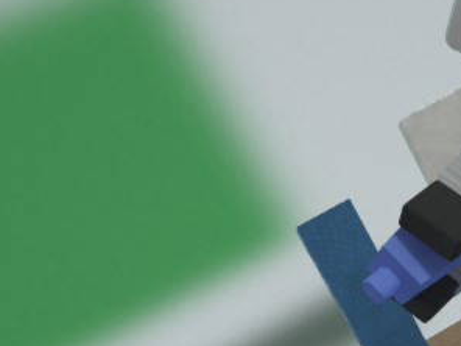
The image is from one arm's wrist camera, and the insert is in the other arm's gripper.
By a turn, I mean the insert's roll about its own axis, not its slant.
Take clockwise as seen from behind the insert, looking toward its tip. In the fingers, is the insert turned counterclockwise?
yes

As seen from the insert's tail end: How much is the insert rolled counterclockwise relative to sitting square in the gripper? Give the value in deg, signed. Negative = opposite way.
+14.9

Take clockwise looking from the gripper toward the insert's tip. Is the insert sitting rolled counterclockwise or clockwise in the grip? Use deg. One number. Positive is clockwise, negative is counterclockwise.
-14.9

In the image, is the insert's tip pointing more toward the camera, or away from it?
toward
